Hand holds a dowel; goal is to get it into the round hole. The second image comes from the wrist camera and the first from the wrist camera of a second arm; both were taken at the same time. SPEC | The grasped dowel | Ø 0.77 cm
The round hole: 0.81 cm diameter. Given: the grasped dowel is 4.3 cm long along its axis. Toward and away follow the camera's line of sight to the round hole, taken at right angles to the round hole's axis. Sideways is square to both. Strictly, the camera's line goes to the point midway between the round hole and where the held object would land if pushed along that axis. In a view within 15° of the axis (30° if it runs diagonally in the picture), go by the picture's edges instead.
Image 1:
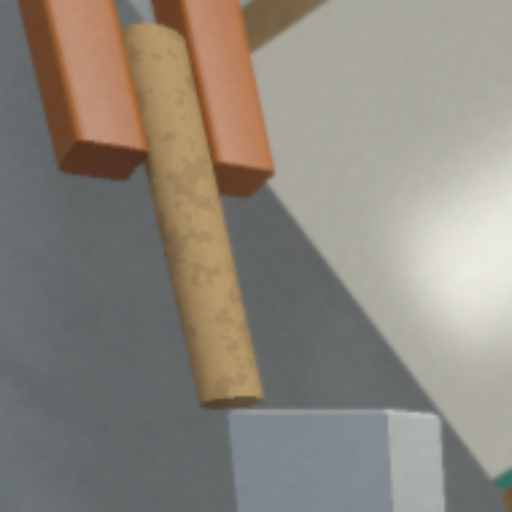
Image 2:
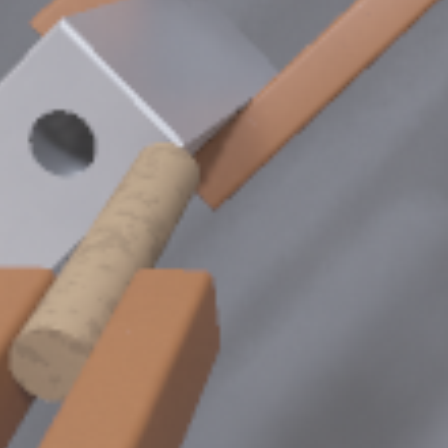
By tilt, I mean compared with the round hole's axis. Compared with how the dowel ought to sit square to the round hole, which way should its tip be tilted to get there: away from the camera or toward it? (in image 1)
Away from the camera

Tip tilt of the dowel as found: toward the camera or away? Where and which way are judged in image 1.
As found, the tip is tilted 8° toward the camera.

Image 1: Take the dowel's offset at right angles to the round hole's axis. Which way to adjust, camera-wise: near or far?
Far.

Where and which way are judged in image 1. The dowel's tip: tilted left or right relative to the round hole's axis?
Right

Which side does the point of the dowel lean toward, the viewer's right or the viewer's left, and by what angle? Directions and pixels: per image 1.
The viewer's right, 7°
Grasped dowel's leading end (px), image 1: (232, 402)
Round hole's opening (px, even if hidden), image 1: (335, 411)
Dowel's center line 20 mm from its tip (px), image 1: (195, 240)
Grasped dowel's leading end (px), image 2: (167, 172)
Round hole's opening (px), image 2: (62, 144)
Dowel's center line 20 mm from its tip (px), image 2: (121, 248)
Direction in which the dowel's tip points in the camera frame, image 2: [0.02, -0.47, 0.88]
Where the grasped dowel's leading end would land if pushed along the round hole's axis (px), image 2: (169, 171)
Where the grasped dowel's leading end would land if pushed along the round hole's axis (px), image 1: (232, 409)

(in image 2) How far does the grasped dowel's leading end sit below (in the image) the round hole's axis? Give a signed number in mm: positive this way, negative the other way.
3

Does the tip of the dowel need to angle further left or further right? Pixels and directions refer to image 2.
Further right

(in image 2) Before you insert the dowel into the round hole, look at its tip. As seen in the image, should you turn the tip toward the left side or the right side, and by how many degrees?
The right side, 3 degrees
